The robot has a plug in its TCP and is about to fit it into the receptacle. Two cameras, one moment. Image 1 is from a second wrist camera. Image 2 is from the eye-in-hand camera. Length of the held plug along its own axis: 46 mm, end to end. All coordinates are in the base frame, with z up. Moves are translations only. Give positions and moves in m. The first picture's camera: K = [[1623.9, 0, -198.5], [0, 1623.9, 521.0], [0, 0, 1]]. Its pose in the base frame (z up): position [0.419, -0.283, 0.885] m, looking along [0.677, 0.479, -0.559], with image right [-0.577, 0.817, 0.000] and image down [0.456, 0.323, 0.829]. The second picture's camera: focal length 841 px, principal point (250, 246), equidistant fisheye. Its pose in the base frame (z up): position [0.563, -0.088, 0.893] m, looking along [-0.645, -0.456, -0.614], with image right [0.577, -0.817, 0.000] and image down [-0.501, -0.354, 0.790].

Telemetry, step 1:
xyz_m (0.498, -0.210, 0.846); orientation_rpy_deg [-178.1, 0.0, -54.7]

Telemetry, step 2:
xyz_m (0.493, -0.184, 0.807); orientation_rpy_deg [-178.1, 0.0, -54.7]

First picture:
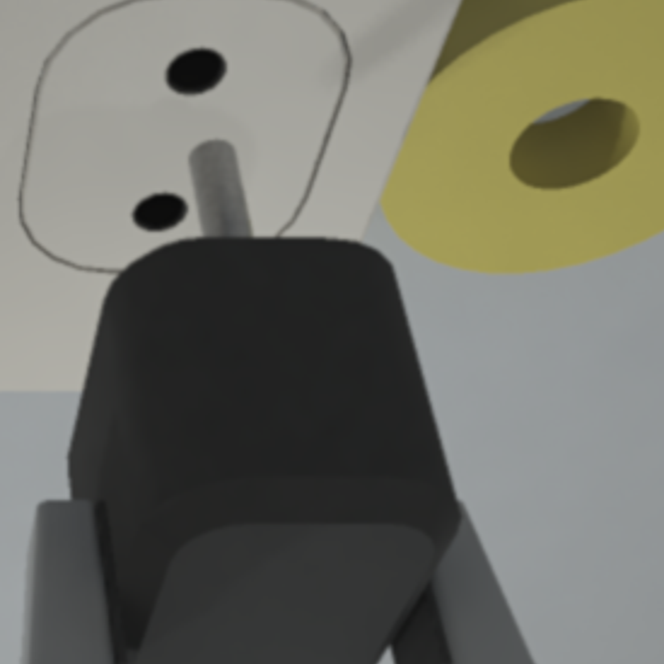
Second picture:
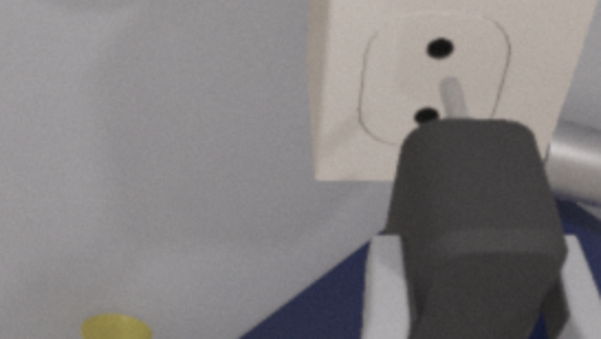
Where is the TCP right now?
(0.493, -0.184, 0.807)
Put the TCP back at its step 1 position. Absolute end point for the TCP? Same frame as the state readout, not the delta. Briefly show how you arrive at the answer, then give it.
Now at (0.493, -0.184, 0.807)
Move by (0.005, -0.026, 0.039)
x: 0.493 + 0.005 = 0.498
y: -0.184 - 0.026 = -0.210
z: 0.807 + 0.039 = 0.846
Answer: (0.498, -0.210, 0.846)
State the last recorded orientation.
[-178.1, 0.0, -54.7]
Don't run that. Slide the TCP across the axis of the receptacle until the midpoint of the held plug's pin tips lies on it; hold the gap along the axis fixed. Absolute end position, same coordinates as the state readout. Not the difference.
(0.493, -0.184, 0.807)
